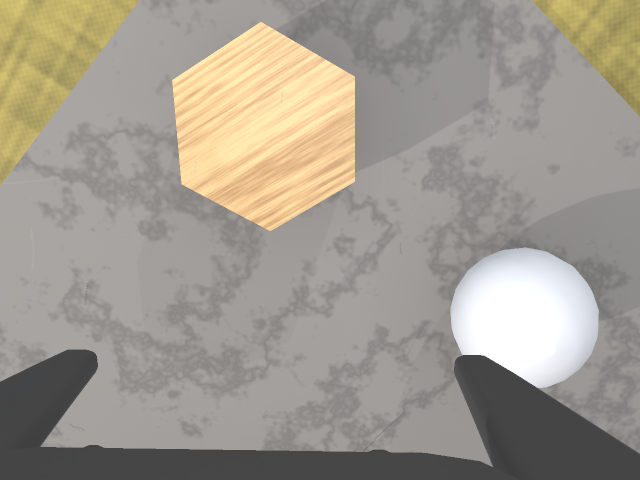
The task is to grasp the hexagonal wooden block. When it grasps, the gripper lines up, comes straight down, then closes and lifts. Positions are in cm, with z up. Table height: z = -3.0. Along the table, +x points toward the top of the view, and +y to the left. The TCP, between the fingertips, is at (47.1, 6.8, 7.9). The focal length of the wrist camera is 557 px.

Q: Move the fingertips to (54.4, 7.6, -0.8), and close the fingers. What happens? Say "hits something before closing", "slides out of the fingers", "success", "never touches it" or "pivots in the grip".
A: slides out of the fingers
